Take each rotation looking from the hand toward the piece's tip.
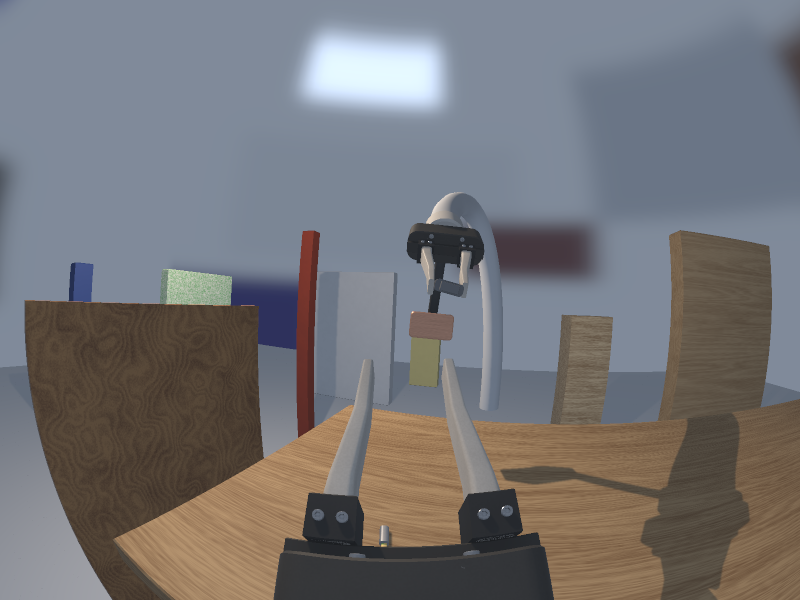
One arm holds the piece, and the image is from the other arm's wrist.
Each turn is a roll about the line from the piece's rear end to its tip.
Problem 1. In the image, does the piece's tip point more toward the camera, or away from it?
Toward

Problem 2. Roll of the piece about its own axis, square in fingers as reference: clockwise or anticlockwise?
Anticlockwise

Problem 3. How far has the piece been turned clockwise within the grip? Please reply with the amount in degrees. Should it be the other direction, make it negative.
-10
